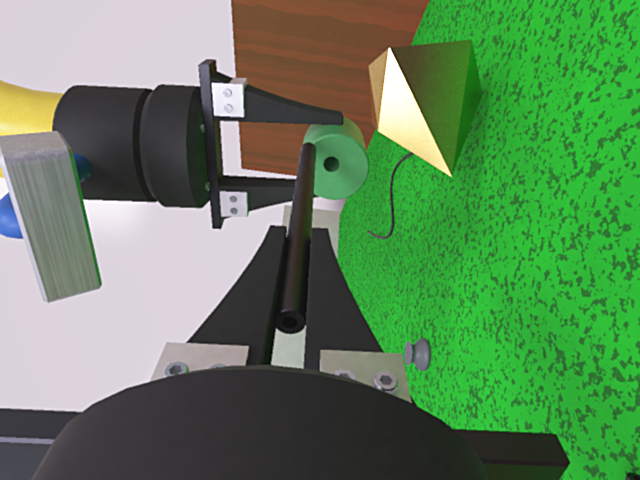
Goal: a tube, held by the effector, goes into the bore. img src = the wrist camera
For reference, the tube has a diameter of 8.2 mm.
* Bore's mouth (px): (331, 164)
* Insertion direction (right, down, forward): [0.01, -0.51, 0.86]
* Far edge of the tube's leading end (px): (308, 157)
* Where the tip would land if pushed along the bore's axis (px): (309, 144)
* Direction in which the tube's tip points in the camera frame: [0.01, -0.51, 0.86]

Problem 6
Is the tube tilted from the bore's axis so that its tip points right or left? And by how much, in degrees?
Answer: 0 degrees
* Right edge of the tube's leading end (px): (316, 150)

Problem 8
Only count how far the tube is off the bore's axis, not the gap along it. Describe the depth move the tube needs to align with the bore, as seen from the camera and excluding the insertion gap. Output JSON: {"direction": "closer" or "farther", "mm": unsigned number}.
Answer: {"direction": "farther", "mm": 11.1}

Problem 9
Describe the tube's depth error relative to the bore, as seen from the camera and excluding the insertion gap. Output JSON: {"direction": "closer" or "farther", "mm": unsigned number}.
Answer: {"direction": "closer", "mm": 11.1}
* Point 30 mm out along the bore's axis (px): (332, 185)
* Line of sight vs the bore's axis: 20 degrees
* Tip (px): (308, 149)
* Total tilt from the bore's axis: 0 degrees
